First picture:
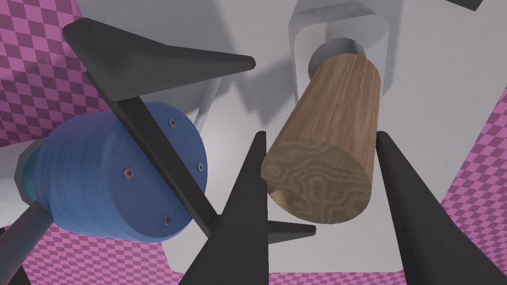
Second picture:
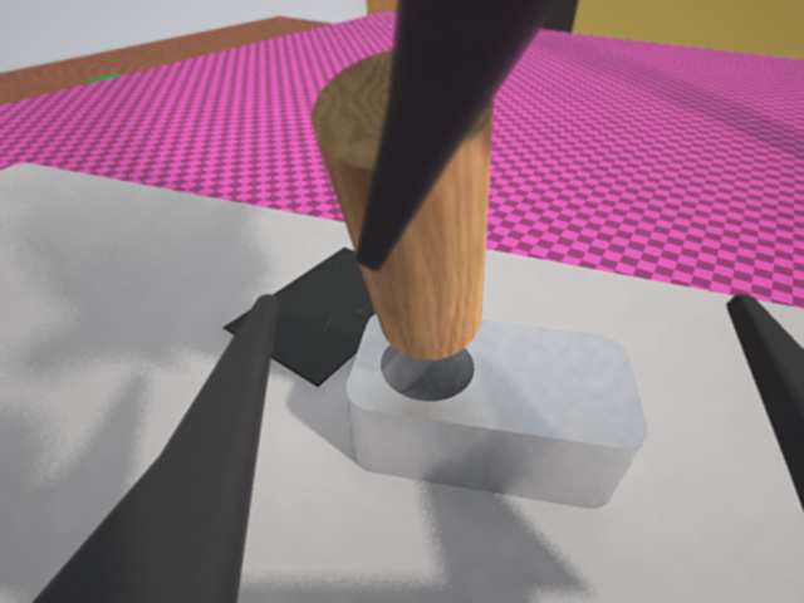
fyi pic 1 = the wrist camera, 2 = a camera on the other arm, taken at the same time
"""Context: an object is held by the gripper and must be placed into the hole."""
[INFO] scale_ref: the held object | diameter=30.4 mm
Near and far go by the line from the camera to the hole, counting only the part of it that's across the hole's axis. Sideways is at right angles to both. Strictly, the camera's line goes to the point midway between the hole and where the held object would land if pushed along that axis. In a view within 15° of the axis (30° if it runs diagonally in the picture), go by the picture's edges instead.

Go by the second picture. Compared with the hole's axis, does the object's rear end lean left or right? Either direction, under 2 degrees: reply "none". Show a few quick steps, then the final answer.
Leading end at (429,313)
30 mm back along its center line: (421,252)
If it were straight, that would be at (435,223)
The difference has a component of 12.0 px left
At about 4.03 px/mm, that's 12.0 / 4.03 = 3.0 mm
Its rear end leans asin(3.0 / 30) = 6° that way, so its leading end points right
Final answer: Left

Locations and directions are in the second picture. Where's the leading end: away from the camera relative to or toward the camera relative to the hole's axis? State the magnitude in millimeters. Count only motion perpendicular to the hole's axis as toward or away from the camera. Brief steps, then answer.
The second picture: leading end at (429,313), hole at (427,364)
The first picture: leading end at (345,85), hole at (337,67)
Let g be the gap along the axis, d the offset away from the second picture's camera, and s the offset to the right in the second picture
s ≈ -0.3 mm
In the second picture it looks 15.1 mm out along the axis: 0.69 g + 0.73 d = 15.1
In the first picture it looks -1.0 mm across the axis (right is positive): 0.92 d - 0.4 s = -1.0
Solving: g = 23.2 mm, d = -1.2 mm
Final answer: Toward, 1.2 mm

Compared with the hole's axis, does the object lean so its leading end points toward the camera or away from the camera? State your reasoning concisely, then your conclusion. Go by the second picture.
If it were straight, the object would be seen about 50° from end-on
It's seen about 29° from end-on
Its rear end leans 50 - 29 = 21° toward the camera, so its leading end points away from the camera
Final answer: Away

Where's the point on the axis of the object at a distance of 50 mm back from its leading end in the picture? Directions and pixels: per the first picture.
(326,142)

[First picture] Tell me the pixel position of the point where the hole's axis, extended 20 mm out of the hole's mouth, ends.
(346,82)

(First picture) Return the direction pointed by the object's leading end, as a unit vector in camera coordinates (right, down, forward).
[0.37, -0.54, 0.76]

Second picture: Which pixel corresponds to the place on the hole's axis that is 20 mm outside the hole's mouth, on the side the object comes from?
(430,318)

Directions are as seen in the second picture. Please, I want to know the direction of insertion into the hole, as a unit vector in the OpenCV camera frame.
[-0.01, 0.76, 0.65]

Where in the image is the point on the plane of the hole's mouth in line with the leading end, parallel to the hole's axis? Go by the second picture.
(426,367)

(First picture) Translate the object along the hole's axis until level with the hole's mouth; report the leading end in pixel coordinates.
(334,67)
